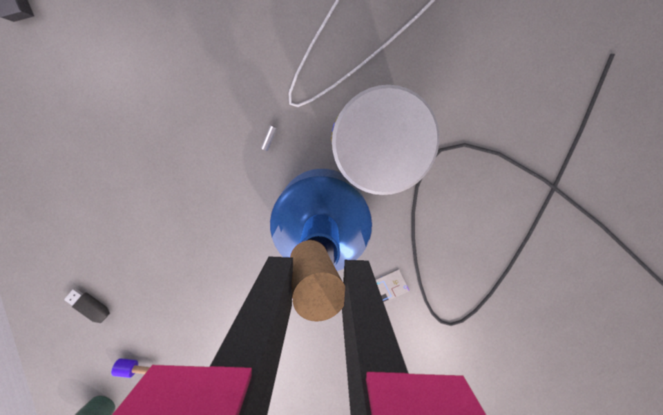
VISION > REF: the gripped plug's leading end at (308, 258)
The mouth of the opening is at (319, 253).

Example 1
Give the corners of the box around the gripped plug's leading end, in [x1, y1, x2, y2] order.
[289, 240, 327, 275]
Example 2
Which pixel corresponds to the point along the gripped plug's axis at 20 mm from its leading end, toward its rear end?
(314, 276)
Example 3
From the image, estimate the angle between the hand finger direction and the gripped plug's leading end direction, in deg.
11.0
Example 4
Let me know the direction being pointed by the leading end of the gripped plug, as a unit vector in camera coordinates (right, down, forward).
[-0.19, -0.26, 0.95]
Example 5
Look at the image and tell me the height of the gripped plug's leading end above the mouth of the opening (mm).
12.5
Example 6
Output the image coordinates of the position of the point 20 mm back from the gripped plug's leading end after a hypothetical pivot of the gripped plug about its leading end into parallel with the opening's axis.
(306, 276)
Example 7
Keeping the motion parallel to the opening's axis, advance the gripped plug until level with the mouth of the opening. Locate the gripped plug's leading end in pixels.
(310, 248)
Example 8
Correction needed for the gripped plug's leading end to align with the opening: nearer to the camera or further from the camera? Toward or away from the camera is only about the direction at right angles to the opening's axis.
Further
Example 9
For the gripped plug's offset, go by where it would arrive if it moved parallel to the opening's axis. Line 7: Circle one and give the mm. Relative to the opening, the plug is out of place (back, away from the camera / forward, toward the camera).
Forward, toward the camera, 2.3 mm
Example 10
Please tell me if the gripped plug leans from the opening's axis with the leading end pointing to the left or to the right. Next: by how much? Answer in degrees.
10.5° left
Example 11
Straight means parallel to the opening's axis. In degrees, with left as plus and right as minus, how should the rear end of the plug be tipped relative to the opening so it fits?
+10.5°
